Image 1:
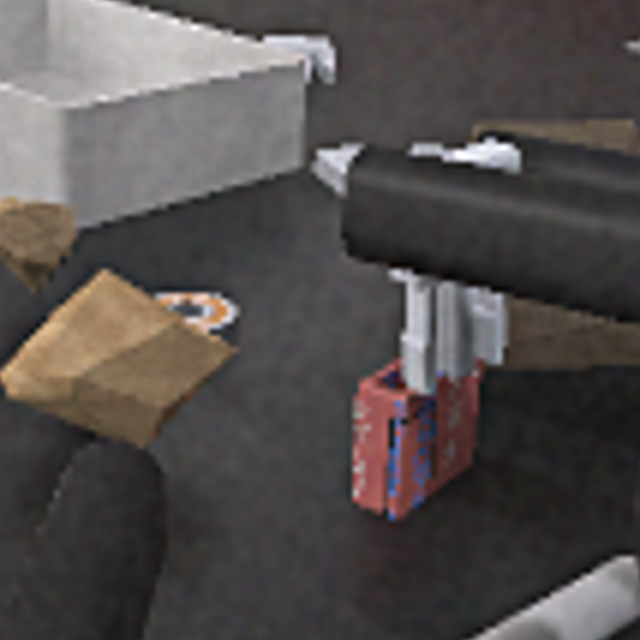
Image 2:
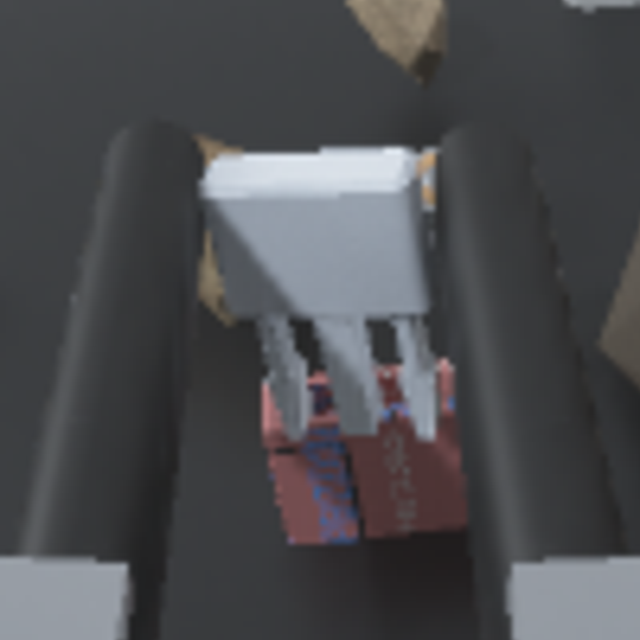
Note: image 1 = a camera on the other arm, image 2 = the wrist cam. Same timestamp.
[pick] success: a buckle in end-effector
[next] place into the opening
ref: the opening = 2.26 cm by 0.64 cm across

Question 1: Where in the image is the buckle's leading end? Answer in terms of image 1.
(454, 373)
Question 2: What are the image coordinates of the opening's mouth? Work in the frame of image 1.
(422, 366)
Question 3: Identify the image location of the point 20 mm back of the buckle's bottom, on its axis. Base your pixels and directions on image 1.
(456, 269)
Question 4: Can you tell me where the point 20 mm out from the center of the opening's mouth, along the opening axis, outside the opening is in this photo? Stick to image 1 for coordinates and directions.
(429, 264)
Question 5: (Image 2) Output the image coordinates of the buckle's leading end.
(363, 424)
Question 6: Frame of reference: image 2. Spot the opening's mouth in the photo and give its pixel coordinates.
(360, 394)
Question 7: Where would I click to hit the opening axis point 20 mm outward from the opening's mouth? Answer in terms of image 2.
(339, 280)
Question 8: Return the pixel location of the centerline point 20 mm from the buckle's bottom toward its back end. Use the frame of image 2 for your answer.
(335, 305)
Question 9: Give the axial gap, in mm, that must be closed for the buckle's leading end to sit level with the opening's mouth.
0.7 mm
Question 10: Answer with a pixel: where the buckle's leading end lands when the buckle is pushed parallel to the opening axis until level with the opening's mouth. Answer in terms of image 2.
(364, 428)
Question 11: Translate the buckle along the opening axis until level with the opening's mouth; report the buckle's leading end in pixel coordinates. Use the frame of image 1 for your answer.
(454, 376)
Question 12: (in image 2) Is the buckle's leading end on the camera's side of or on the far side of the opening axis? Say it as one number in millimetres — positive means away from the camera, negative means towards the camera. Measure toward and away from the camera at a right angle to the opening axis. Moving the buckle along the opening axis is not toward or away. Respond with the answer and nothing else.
-6.7
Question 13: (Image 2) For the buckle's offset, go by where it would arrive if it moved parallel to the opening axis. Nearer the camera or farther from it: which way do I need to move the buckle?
Farther from it.
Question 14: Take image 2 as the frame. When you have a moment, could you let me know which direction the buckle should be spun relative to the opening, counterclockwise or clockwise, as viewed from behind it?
Counterclockwise
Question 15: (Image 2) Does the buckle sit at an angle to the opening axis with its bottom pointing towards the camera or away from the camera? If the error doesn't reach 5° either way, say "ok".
ok
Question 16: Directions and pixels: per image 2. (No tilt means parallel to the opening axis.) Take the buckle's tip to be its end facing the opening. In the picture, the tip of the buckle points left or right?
right
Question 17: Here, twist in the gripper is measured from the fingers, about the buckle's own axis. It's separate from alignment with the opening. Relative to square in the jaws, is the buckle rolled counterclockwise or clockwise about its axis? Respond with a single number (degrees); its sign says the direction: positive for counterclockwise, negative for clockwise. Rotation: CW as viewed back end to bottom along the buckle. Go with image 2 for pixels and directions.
-12.7
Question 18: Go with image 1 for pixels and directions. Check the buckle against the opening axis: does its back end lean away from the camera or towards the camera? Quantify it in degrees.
0.6° towards
